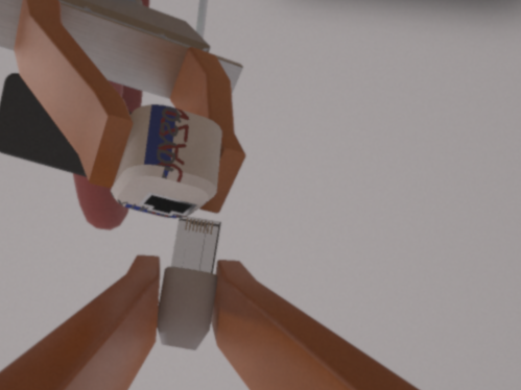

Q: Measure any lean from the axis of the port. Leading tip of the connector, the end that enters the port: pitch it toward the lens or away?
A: Away
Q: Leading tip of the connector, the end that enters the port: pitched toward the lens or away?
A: Toward the lens
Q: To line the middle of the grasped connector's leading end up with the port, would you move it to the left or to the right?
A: Left
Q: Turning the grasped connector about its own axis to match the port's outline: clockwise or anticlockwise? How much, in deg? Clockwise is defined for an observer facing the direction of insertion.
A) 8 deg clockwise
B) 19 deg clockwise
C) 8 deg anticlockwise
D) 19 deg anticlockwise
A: B
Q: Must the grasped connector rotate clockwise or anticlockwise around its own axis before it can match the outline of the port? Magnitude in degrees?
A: 19 deg clockwise
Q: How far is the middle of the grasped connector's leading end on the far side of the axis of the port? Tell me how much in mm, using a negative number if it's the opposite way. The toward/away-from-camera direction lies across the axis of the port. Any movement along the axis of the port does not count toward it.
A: 3.9
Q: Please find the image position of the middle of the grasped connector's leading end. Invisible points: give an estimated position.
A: (199, 221)
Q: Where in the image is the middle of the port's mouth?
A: (167, 204)
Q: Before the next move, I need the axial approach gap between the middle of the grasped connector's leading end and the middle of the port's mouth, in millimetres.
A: 2.3
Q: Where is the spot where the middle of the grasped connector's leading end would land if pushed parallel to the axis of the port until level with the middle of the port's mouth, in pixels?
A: (200, 213)
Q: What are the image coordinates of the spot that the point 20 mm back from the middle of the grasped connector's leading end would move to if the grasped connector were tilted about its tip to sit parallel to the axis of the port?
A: (192, 289)
